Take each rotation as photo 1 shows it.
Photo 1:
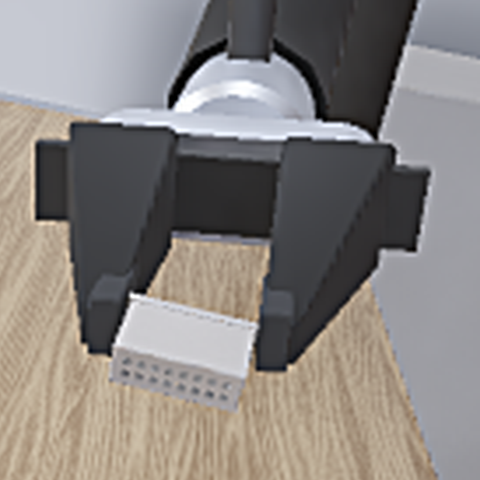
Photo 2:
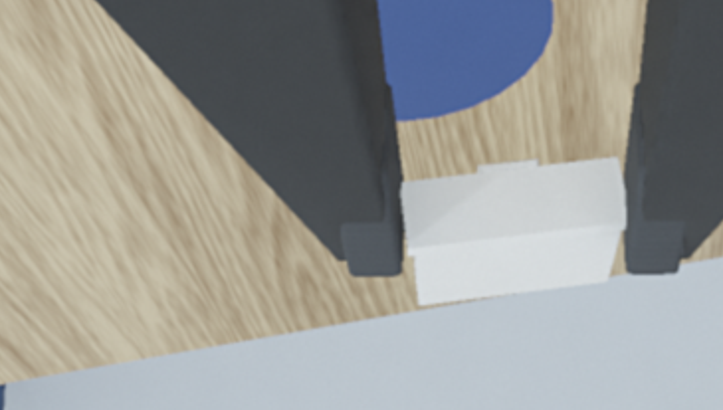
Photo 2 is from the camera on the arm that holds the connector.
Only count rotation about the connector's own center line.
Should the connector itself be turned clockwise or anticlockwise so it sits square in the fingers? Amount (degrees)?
Anticlockwise, 8 degrees
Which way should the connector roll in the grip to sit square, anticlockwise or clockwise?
Anticlockwise
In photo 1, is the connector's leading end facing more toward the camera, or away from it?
Toward
